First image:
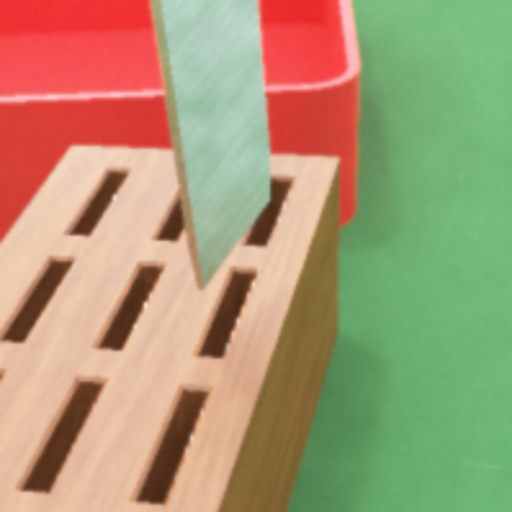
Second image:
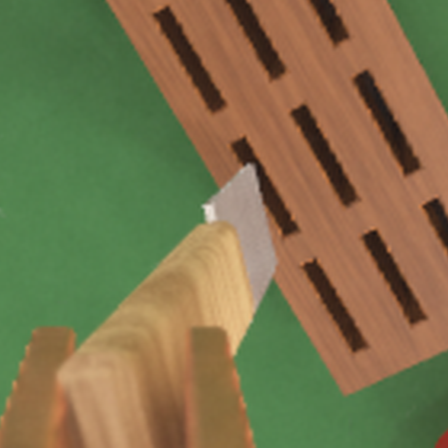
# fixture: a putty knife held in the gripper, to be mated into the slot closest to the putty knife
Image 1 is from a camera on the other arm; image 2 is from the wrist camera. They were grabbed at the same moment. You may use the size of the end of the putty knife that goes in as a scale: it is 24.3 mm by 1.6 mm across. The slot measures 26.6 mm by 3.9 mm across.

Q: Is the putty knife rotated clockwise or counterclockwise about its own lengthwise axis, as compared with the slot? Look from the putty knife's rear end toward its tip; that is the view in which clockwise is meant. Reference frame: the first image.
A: Clockwise
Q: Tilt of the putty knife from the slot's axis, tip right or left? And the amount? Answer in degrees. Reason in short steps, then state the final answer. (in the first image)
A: Tip at (235, 243)
30 mm back along its center line: (214, 59)
If it were straight, that would be at (223, 40)
The difference has a component of 10.7 px left
At about 7.38 px/mm, that's 10.7 / 7.38 = 1.4 mm
Its rear end leans asin(1.4 / 30) = 3° that way, so its tip points right
So: Right, 3°
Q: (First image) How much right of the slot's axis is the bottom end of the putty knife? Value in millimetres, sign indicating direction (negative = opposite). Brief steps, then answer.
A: Tip at (235, 243), slot at (227, 310)
Gap along the axis ≈ 10.5 mm
Pushed straight in, it lands at (238, 303)
Its miss has a component of 11.3 px right
Scale that way ≈ 6.21 px/mm
Offset = 11.3 / 6.21 = 1.8 mm
So: 1.8
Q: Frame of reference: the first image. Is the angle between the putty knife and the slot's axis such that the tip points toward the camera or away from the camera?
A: Away
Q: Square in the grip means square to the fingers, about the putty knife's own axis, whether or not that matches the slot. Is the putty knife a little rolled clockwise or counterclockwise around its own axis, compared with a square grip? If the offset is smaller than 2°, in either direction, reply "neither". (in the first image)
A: Counterclockwise
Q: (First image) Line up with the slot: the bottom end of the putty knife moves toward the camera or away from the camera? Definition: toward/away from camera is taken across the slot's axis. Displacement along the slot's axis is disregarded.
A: Toward
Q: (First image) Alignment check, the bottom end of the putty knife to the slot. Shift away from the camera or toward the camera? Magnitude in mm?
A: Toward, 1.9 mm
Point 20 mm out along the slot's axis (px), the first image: (220, 190)
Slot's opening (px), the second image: (264, 188)
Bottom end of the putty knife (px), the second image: (263, 213)
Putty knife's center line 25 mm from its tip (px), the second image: (249, 233)
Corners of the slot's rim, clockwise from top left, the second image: (229, 145), (244, 137), (299, 230), (284, 237)
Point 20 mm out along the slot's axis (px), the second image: (262, 216)
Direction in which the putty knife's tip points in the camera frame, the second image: [0.20, -0.19, 0.96]
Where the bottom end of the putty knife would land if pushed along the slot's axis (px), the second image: (264, 198)
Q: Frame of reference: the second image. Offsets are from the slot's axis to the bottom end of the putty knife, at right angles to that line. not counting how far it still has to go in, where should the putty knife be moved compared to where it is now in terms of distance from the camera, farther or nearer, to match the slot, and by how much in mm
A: nearer, 2.6 mm
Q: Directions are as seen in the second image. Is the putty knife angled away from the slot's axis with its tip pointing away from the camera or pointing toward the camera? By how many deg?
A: Away, 9°
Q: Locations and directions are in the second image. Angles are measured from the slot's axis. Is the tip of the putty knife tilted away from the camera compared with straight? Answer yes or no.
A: yes
